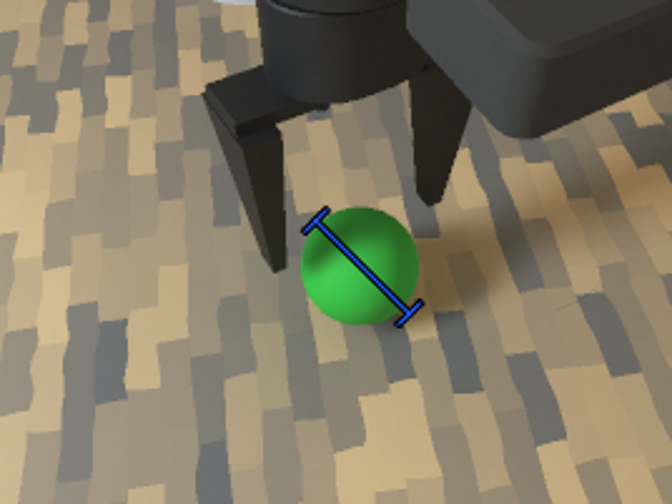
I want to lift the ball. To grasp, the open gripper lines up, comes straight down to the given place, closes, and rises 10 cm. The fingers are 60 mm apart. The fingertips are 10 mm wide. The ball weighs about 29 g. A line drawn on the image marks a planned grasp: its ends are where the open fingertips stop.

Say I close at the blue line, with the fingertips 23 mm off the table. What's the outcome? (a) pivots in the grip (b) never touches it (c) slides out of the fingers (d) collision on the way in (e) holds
e
